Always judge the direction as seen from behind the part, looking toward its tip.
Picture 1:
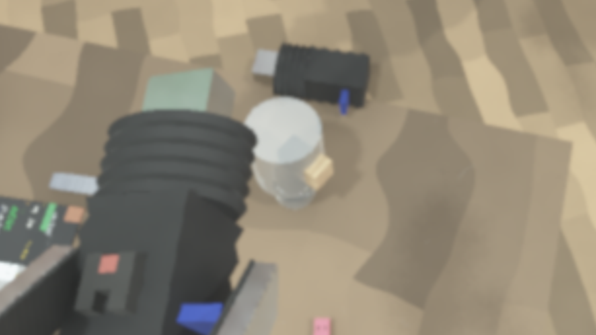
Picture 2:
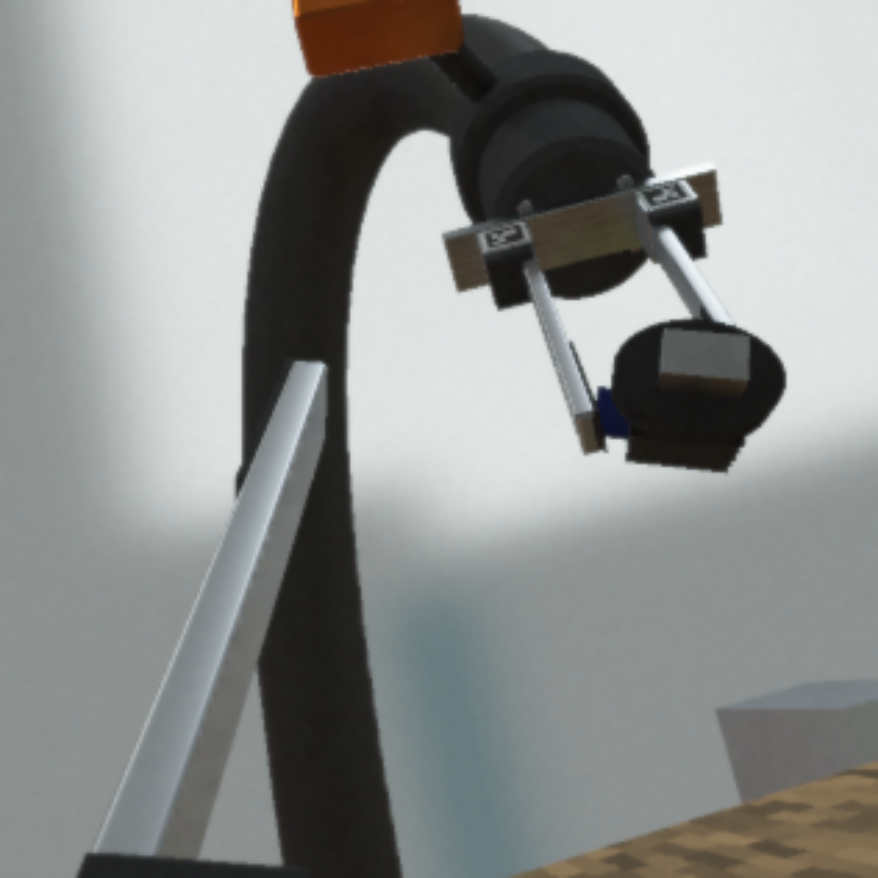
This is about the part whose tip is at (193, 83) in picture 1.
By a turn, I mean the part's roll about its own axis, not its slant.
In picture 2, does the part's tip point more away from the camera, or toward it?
toward

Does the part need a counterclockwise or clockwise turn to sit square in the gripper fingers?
clockwise

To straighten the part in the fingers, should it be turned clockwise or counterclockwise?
clockwise
